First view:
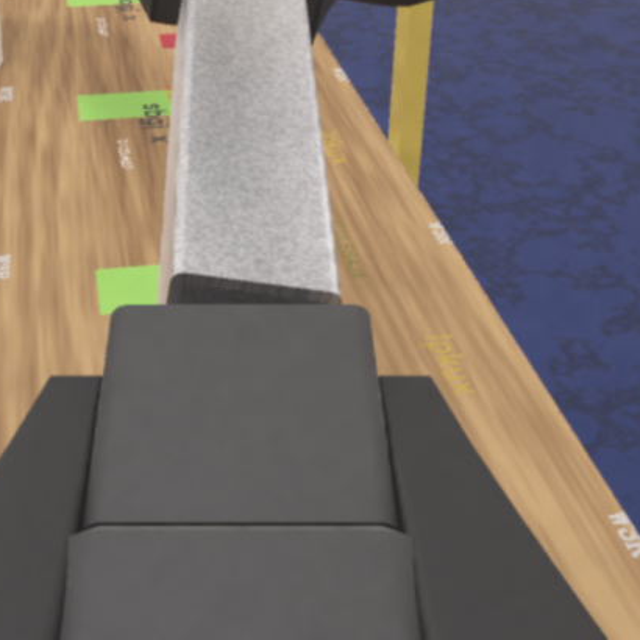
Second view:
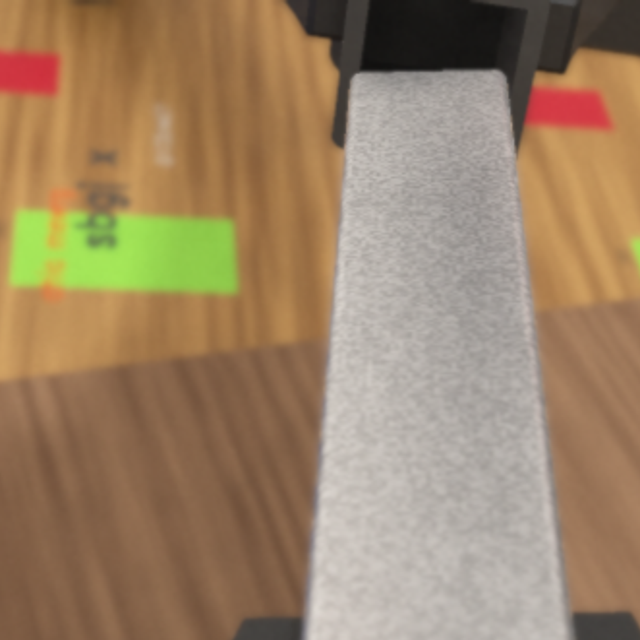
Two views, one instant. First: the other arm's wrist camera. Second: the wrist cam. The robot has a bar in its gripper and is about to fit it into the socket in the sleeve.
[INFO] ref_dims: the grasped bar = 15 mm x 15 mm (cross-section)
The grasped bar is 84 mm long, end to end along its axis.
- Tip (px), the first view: (243, 346)
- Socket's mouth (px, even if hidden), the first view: (240, 399)
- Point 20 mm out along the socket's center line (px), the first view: (240, 249)
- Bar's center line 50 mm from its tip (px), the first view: (238, 73)
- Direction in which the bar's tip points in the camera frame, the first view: [0.01, 0.61, -0.79]
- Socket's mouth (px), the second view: (437, 72)
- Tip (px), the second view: (429, 144)
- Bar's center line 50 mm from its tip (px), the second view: (434, 451)
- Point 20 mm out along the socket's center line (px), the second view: (437, 159)
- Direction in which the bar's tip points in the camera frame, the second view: [0.00, -0.61, 0.79]
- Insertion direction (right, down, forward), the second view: [0.01, -0.61, 0.79]
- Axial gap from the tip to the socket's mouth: 10 mm
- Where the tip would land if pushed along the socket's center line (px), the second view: (429, 102)
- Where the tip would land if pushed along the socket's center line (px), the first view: (243, 427)

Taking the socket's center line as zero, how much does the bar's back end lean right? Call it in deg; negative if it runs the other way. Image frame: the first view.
-1

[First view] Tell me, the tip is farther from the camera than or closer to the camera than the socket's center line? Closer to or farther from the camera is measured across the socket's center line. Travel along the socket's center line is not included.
Farther

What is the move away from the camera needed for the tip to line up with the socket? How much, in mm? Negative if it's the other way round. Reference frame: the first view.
-3

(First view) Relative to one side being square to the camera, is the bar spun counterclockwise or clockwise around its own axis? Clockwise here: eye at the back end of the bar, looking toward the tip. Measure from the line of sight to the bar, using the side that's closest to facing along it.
Counterclockwise

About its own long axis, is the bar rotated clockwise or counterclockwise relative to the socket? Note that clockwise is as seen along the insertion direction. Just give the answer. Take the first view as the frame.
Counterclockwise

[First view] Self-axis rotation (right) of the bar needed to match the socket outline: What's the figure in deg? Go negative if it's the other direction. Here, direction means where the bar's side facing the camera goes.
-10

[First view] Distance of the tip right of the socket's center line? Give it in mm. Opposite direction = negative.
0

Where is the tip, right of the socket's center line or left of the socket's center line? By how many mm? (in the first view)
0 mm
